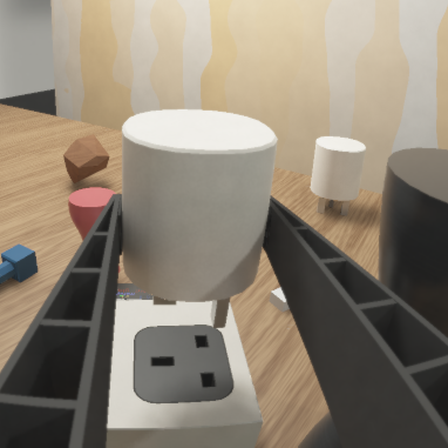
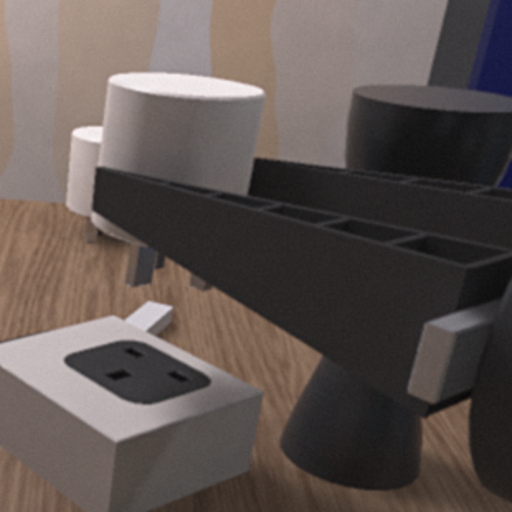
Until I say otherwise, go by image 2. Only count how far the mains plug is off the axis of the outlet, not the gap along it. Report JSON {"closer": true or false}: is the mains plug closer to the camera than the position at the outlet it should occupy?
{"closer": true}
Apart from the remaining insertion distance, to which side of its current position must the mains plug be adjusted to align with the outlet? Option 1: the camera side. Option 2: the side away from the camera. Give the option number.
2
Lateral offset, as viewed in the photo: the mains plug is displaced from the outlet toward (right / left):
Right
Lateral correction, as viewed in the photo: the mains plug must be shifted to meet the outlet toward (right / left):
Left
